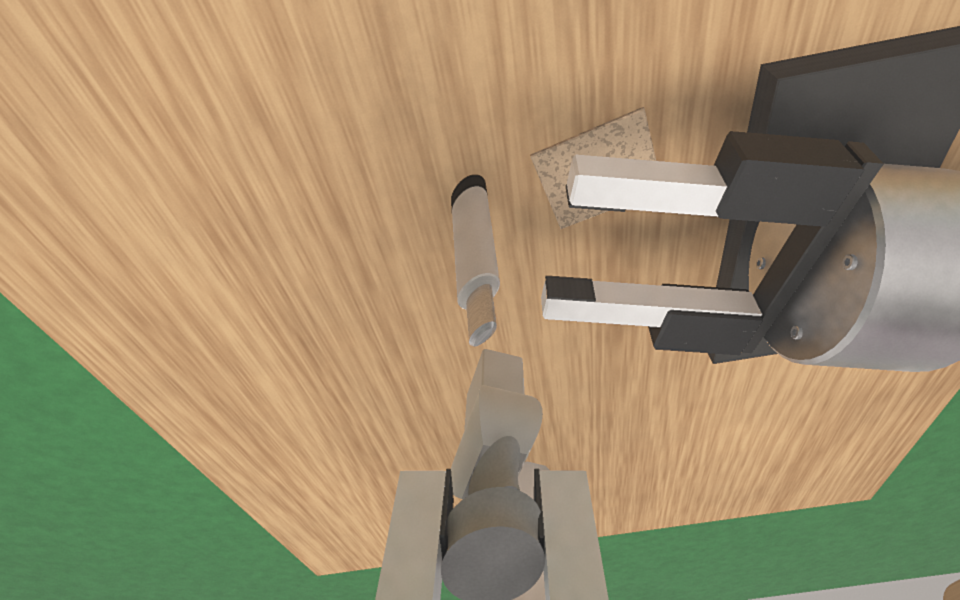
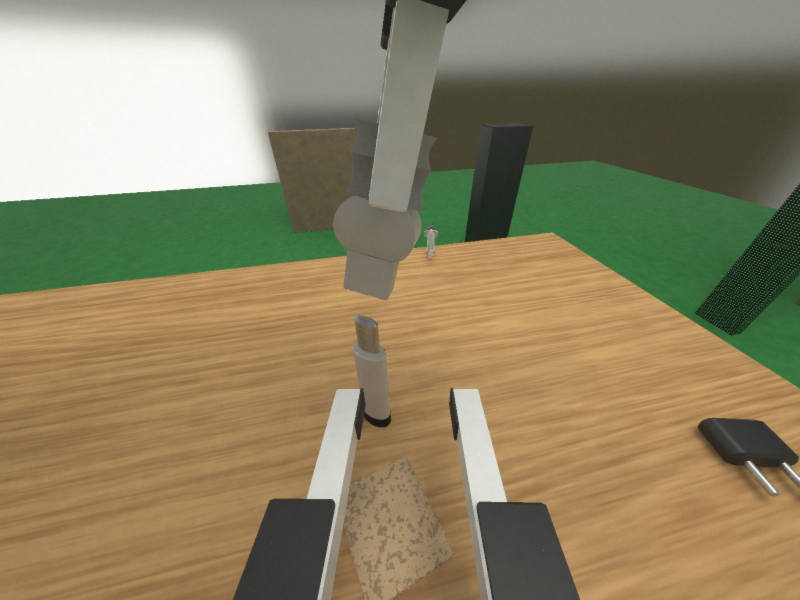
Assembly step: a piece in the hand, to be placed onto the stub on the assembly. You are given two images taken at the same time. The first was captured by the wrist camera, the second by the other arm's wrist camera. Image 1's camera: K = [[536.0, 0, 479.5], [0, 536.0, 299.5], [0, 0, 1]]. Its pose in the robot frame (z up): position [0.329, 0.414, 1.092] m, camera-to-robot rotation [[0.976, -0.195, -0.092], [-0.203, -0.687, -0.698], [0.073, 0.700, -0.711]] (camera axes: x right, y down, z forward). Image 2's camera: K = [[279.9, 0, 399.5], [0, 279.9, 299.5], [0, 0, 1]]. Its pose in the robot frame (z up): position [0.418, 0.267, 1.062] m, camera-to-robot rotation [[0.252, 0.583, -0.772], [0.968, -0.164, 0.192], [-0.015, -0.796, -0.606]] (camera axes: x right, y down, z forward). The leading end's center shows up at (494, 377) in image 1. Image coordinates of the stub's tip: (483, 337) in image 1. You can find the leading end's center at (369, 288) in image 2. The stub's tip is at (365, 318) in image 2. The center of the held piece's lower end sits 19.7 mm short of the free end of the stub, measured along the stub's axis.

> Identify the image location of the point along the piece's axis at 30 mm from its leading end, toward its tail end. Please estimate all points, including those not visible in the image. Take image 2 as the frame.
(379, 223)
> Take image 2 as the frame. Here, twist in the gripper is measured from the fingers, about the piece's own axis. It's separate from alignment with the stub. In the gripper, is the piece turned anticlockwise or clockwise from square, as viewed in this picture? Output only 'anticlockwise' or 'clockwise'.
clockwise
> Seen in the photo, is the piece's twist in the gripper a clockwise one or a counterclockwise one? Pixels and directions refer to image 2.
It's a clockwise twist.
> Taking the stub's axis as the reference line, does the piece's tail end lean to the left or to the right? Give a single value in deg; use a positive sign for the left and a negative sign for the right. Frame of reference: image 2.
-13
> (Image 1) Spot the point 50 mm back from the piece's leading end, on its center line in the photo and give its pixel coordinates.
(492, 514)
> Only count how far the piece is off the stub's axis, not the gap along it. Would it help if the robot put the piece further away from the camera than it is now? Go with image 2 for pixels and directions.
Yes
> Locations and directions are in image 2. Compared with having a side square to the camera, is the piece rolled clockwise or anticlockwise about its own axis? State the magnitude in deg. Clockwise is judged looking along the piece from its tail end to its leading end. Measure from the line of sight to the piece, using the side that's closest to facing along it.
Clockwise, 13°
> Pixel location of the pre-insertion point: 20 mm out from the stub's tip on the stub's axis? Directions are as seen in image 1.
(487, 384)
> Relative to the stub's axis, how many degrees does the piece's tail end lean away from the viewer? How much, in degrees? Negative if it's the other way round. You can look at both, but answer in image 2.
4
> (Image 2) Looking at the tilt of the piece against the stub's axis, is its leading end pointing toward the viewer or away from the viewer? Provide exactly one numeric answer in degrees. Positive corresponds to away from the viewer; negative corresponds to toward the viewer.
-4
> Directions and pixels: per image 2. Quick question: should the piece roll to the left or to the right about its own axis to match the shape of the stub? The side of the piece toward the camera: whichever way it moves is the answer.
Left
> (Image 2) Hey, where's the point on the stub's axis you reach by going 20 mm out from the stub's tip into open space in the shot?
(361, 285)
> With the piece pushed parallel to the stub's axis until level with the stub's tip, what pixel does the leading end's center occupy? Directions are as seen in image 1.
(488, 330)
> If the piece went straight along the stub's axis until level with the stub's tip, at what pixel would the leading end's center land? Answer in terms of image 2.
(372, 321)
